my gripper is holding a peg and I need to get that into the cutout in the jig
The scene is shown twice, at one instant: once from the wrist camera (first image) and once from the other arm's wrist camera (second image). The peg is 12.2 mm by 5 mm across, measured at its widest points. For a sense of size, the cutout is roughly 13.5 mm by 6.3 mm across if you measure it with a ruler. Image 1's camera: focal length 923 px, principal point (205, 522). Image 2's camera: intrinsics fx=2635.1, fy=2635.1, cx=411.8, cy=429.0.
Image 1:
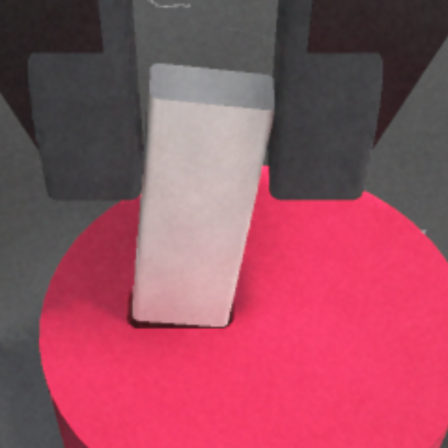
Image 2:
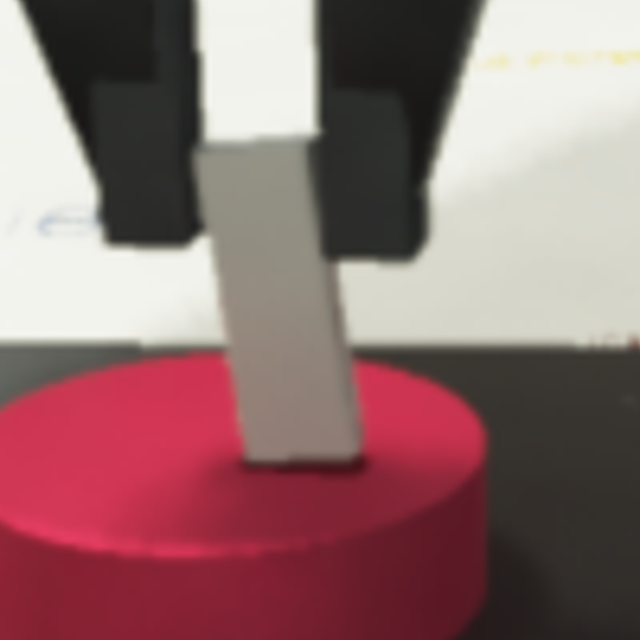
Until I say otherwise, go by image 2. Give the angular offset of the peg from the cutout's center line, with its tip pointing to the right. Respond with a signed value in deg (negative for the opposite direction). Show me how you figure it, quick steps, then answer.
Tip at (305, 449)
30 mm back along its center line: (258, 170)
If it were straight, that would be at (293, 170)
The difference has a component of 34.6 px to the left
At about 10.09 px/mm, that's 34.6 / 10.09 = 3.4 mm
Its top leans asin(3.4 / 30) = 7° that way, so its tip points to the right
Final answer: 7
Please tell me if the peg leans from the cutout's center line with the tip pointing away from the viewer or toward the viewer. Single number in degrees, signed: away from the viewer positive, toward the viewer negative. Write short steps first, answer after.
If it were straight, the peg would be seen about 68° from end-on
It's seen about 70° from end-on
Its top leans 70 - 68 = 2° away from the viewer, so its tip points toward the viewer
Final answer: -2
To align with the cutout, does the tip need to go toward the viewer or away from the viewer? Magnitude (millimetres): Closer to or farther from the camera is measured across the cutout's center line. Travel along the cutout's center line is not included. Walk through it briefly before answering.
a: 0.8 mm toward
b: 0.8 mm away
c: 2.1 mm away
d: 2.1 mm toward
Image 2: tip at (305, 449), cutout at (304, 460)
Image 1: tip at (180, 308), cutout at (180, 307)
Let g be the gap along the axis, d the offset away from image 2's camera, and s the offset to the right in image 2
s ≈ 0.2 mm
In image 2 it looks 1.1 mm out along the axis: 0.92 g + 0.39 d = 1.1
In image 1 it looks -0.1 mm out along the axis: 0.63 g - 0.75 d - 0.19 s = -0.1
Solving: g = 0.9 mm, d = 0.8 mm
Final answer: a
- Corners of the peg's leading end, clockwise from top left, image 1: (133, 289), (227, 296), (228, 327), (132, 320)
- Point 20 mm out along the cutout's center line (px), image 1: (175, 188)
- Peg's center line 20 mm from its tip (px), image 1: (198, 189)
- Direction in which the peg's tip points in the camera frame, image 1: [-0.12, 0.44, 0.89]
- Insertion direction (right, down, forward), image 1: [0.00, 0.44, 0.90]
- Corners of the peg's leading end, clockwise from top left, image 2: (256, 442), (368, 437), (355, 456), (243, 461)
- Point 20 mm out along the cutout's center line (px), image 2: (296, 276)
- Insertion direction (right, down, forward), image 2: [0.03, 0.93, 0.38]
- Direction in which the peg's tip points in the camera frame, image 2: [0.14, 0.93, 0.35]
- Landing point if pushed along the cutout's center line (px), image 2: (306, 457)
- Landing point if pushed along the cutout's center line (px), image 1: (180, 312)
